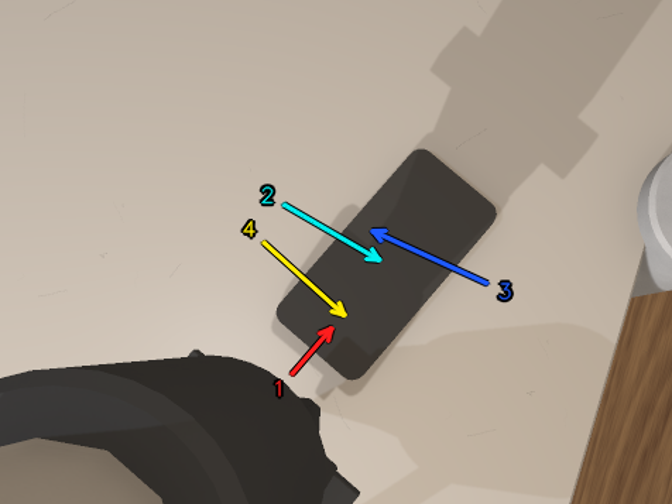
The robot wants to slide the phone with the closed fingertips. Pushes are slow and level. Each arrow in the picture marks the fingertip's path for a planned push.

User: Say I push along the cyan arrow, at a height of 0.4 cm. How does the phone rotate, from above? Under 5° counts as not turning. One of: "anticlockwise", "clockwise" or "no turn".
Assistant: no turn
